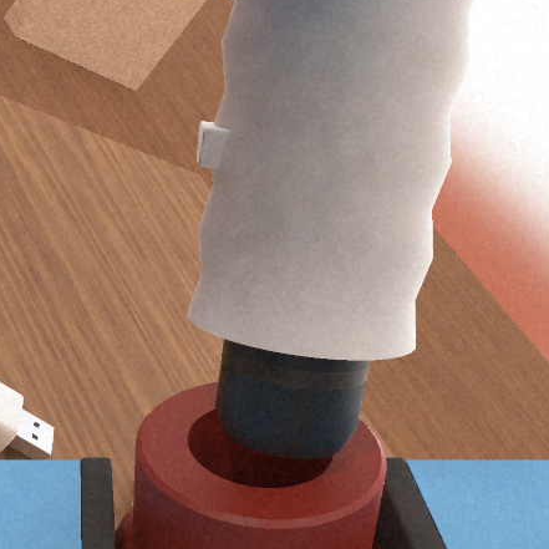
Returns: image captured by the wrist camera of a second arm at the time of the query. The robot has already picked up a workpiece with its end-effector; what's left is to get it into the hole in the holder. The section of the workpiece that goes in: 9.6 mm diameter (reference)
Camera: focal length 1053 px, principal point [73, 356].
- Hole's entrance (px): [259, 443]
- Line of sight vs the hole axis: 55°
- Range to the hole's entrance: 7.6 cm
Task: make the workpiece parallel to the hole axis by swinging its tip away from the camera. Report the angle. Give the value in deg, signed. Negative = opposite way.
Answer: 15
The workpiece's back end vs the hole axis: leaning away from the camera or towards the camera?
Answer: Away
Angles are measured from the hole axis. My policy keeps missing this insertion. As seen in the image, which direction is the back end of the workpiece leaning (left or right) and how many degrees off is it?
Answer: Right, 2 degrees
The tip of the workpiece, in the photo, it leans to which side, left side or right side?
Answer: left
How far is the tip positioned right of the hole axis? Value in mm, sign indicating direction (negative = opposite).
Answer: 1.5
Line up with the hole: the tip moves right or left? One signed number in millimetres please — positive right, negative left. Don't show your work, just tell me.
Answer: -1.5
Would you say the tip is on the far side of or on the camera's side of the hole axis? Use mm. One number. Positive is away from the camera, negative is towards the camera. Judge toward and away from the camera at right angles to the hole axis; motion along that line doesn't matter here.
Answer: -1.5
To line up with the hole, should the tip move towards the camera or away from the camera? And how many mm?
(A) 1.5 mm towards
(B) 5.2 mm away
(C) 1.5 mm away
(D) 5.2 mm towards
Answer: C
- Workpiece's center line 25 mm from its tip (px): [342, 58]
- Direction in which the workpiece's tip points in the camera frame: [-0.09, 0.95, 0.28]
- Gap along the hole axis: 1.8 mm
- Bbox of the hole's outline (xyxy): [188, 403, 333, 488]
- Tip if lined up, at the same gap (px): [262, 421]
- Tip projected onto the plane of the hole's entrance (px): [279, 458]
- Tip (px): [282, 436]
